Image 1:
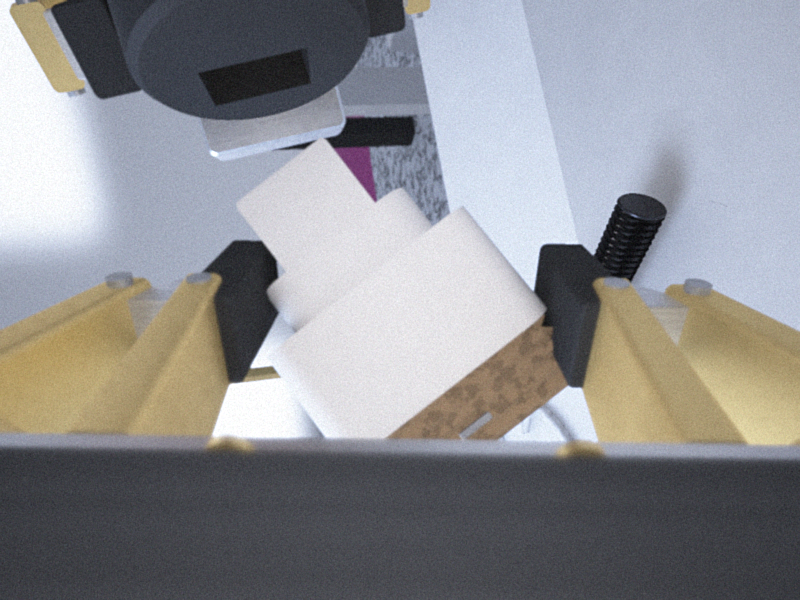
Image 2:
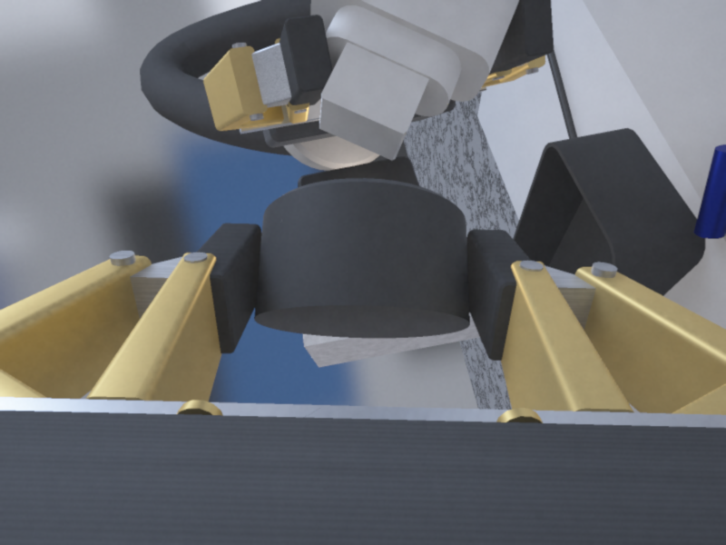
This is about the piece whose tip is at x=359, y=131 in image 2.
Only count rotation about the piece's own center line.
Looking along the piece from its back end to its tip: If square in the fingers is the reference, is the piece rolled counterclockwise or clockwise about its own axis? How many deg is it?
1° clockwise
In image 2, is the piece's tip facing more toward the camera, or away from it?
toward
